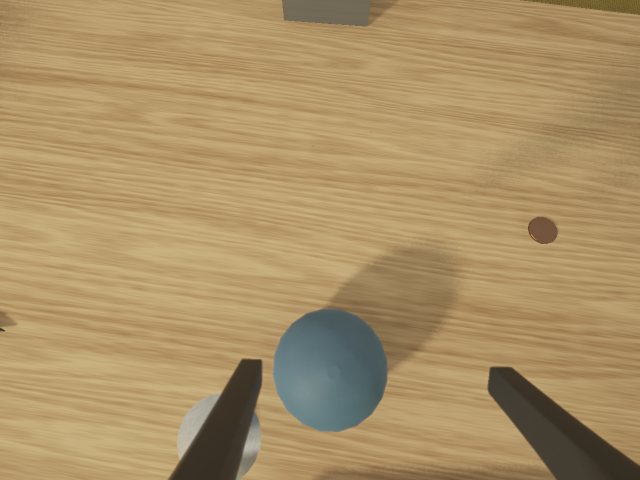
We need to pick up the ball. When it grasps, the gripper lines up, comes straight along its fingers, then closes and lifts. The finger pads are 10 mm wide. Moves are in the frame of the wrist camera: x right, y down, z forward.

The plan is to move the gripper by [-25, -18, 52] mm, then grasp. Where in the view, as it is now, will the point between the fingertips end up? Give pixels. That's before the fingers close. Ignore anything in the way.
[308, 296]

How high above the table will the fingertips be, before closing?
70 mm

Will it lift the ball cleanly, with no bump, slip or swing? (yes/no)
no

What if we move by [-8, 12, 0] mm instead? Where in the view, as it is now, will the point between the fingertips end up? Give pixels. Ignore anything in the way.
[351, 408]

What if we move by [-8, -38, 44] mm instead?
[343, 256]
